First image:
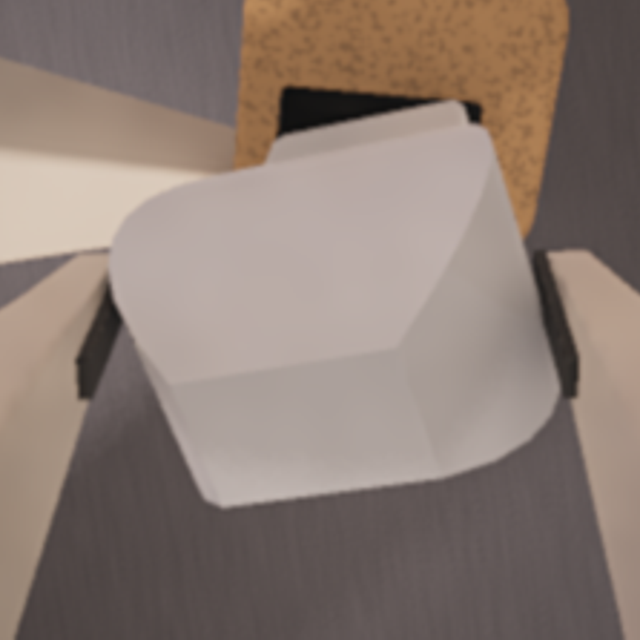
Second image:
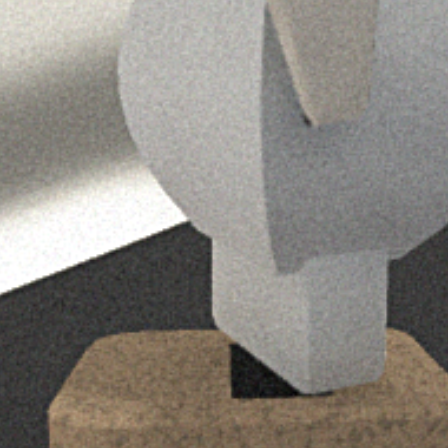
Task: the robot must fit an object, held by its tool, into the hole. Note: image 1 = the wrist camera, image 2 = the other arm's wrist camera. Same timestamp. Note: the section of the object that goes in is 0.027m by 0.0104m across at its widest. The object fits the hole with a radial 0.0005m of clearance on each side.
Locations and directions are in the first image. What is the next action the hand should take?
Swing the object's tail end 8 deg to the right, pivoting on its leading end. Roll it 23 deg clockwise, as seen from its tail end. Move the object 0.002 m toward the viewer. Then guide it straight in.
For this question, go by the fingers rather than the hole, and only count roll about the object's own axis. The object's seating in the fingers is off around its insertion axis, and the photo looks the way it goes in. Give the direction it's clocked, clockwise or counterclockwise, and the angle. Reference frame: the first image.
counterclockwise, 17°
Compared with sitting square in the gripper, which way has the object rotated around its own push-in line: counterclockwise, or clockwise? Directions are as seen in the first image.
It has rotated counterclockwise, by 17 degrees.
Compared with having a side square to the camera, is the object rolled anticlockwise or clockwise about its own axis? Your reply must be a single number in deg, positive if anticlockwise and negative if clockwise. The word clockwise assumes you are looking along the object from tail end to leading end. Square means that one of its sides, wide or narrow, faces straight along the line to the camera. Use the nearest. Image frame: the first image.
30
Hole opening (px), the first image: (378, 129)
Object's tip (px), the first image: (377, 149)
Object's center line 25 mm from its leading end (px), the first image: (349, 260)
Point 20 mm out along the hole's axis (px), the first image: (379, 213)
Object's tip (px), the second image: (291, 349)
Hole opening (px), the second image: (276, 366)
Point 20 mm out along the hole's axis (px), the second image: (274, 205)
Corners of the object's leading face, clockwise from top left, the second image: (214, 324), (280, 314), (382, 379), (305, 395)
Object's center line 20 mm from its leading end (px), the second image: (292, 191)
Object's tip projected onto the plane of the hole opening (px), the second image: (291, 365)
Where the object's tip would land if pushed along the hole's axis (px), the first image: (377, 142)
